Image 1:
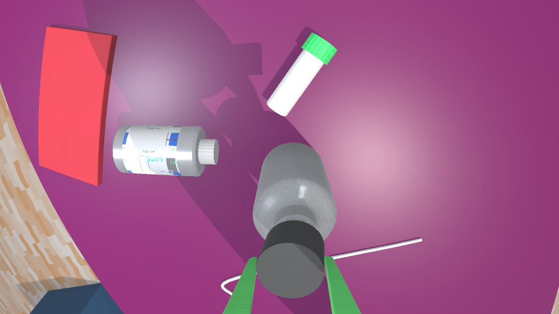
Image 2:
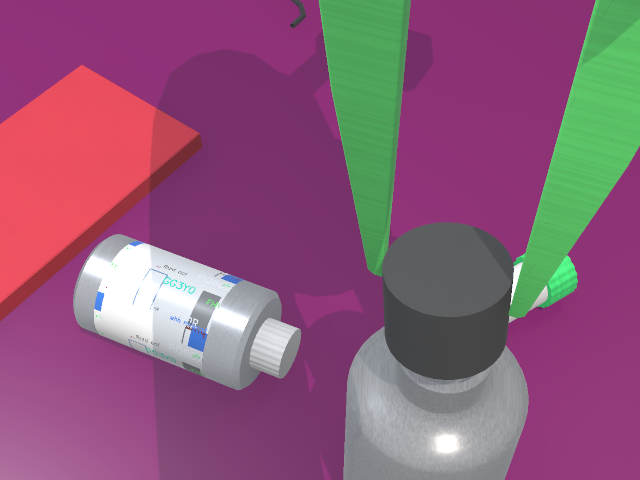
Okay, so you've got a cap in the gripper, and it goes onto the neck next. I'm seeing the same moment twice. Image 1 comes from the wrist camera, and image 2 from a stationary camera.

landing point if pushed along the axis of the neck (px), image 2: [441, 351]
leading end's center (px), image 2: [445, 331]
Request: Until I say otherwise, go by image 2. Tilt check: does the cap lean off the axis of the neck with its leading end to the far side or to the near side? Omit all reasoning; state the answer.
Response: near side
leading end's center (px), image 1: [294, 246]
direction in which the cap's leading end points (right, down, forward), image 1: [0.14, -0.24, 0.96]
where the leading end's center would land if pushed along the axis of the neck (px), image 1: [294, 236]
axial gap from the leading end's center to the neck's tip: 10 mm
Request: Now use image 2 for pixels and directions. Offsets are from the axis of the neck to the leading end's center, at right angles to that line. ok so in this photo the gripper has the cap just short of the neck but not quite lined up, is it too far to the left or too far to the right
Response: too far to the left
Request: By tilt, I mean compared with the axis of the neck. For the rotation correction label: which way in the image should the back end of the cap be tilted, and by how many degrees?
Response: Right, 6°
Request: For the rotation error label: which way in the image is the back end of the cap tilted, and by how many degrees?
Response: Left, 6°
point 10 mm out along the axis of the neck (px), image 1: [296, 245]
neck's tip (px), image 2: [445, 349]
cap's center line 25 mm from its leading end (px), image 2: [447, 267]
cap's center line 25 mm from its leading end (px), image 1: [289, 272]
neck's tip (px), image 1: [295, 235]
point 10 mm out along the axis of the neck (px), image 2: [449, 329]
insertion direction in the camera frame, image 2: [0.00, 0.61, 0.79]
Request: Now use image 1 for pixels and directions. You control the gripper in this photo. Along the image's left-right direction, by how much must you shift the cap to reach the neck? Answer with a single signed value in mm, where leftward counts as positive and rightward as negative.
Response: -1 mm
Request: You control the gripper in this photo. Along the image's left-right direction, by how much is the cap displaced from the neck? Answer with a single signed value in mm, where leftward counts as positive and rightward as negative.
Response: +1 mm
